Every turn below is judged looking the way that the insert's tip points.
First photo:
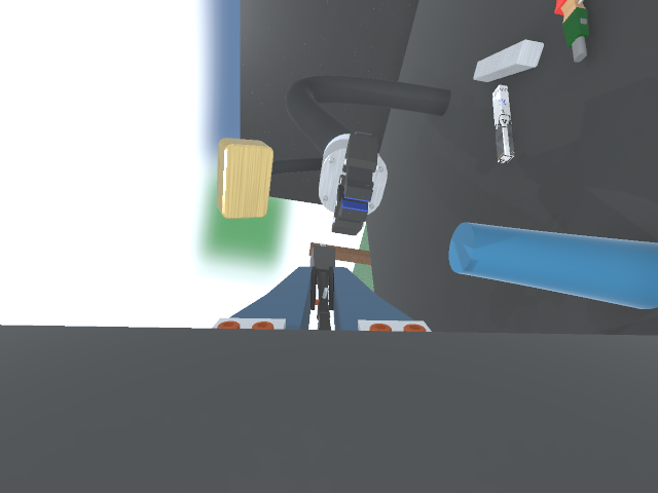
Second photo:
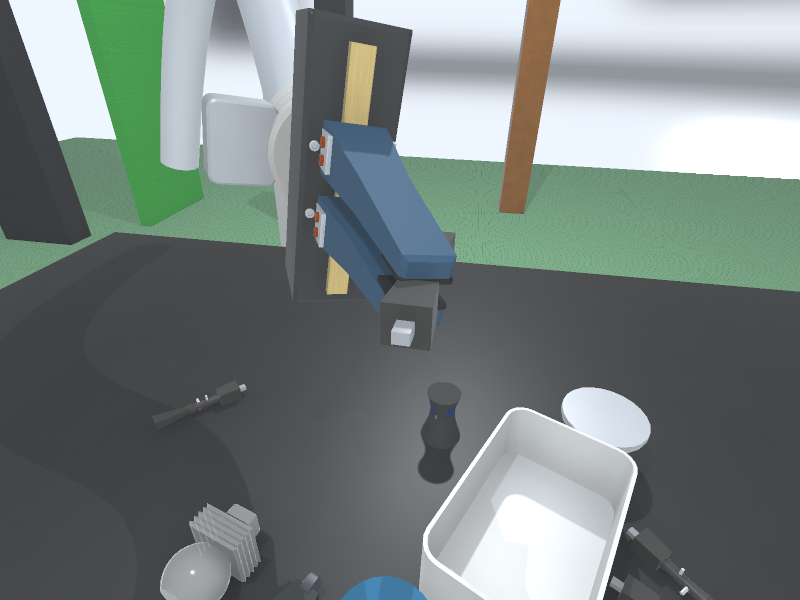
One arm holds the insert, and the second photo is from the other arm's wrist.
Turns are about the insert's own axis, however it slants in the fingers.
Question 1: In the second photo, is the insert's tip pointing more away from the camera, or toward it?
Toward
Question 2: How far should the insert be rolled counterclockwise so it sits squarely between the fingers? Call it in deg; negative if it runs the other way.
9
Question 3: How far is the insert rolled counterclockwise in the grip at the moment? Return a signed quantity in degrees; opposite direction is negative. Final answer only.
-9
